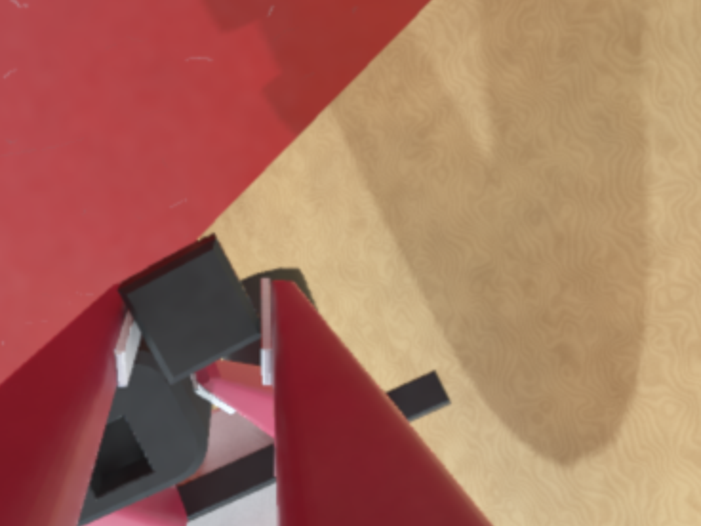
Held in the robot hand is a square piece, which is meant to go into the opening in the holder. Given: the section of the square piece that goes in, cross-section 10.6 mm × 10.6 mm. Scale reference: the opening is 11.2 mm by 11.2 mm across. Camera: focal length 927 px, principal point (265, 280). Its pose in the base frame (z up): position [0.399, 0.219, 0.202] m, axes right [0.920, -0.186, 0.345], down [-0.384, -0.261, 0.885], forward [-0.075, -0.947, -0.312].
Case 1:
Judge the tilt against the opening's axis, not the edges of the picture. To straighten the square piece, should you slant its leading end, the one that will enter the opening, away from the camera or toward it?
toward
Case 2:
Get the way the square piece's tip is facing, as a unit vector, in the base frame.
[-0.08, -0.87, -0.48]
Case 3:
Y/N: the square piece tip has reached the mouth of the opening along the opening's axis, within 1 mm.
yes
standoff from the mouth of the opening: 1 mm
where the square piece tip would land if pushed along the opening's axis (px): (192, 278)
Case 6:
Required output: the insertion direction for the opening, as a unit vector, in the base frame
[0.00, -0.86, -0.51]
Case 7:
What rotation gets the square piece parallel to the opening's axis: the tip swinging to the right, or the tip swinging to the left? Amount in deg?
right, 2 degrees
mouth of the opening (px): (109, 457)
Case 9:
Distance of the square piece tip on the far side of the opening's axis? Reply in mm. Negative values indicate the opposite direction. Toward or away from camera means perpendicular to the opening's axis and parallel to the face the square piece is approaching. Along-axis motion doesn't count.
-35
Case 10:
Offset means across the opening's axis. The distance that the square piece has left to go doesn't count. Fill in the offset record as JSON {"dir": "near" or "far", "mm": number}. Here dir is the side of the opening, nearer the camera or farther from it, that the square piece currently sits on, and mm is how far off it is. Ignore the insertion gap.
{"dir": "near", "mm": 35}
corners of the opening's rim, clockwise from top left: (65, 443), (123, 416), (153, 471), (96, 498)
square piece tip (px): (192, 279)
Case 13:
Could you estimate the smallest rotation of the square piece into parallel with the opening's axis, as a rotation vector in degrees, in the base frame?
[2, -3, 4]
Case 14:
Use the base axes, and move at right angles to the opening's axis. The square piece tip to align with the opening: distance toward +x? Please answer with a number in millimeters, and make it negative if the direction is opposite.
-26
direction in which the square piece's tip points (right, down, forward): [-0.08, -0.16, 0.98]
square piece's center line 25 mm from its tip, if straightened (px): (181, 321)
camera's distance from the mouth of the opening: 16.4 cm
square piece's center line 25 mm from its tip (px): (192, 309)
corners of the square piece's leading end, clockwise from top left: (147, 266), (205, 235), (236, 292), (179, 322)
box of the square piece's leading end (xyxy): [147, 235, 236, 322]
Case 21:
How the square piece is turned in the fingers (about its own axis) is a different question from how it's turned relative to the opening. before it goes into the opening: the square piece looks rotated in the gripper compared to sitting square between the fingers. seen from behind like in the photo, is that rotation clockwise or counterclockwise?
counterclockwise
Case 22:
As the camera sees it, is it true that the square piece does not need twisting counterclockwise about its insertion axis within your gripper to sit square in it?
Yes
